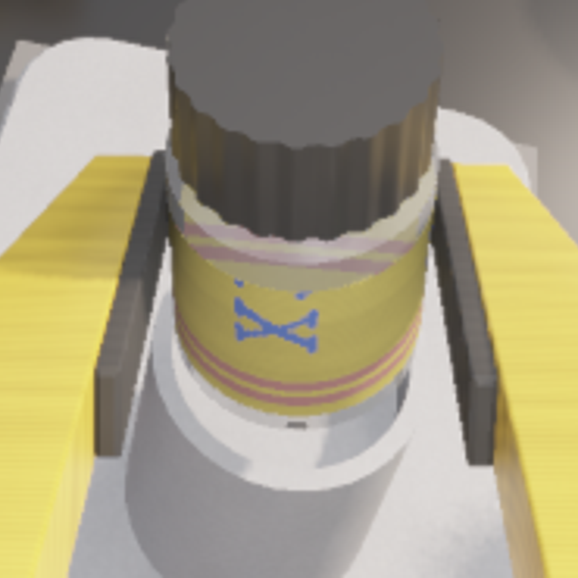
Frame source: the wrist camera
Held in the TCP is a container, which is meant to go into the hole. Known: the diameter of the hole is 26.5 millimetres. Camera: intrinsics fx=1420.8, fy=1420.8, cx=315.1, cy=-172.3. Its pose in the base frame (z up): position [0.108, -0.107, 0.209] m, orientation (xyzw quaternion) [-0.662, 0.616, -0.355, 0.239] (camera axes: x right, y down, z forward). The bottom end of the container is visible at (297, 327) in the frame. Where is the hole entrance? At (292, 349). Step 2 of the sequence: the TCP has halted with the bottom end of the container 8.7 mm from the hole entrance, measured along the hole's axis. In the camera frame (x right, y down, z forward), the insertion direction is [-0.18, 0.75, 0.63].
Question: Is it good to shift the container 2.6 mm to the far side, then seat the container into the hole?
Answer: Not yet. Tilt the container's tail end 9° right, pivoting on its lower end. Then make that move, and push it straight in.
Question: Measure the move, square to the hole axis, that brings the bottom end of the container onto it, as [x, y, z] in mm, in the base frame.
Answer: [2.5, -1.0, 0.0]
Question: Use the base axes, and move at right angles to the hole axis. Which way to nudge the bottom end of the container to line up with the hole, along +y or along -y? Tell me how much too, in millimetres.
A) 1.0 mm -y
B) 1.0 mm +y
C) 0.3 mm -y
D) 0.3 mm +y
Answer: A
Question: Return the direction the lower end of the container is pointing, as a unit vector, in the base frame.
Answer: [-0.06, -0.15, -0.99]
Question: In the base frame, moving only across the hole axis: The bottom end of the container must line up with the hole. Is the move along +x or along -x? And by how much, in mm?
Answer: +x, 2.5 mm
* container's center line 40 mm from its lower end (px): (304, 55)
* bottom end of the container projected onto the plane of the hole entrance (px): (283, 370)
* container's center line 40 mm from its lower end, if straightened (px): (375, 81)
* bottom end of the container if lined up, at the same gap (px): (306, 306)
